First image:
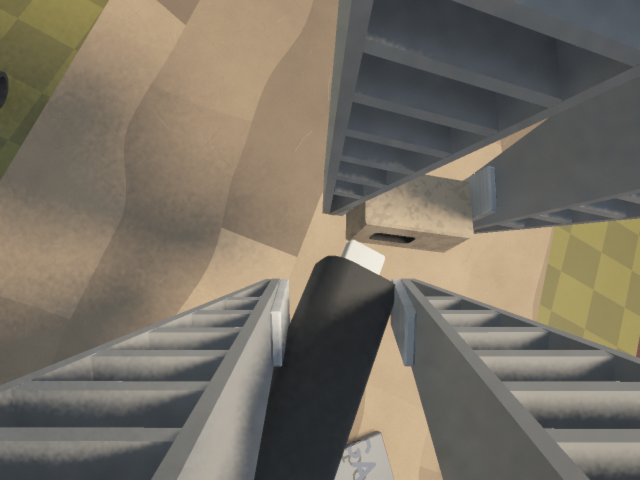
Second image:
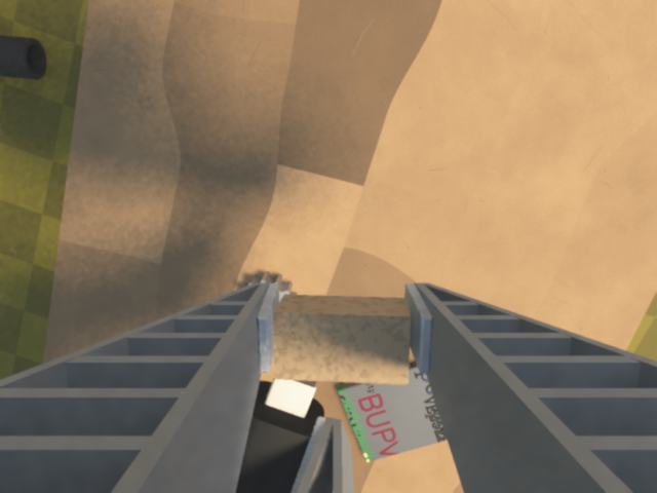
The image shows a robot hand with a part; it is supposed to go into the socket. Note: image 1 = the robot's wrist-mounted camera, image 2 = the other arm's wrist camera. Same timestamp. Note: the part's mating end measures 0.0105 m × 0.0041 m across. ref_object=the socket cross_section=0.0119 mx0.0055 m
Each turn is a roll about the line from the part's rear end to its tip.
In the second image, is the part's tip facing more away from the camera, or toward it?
Toward
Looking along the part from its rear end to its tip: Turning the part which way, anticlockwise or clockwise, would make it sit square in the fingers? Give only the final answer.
Anticlockwise
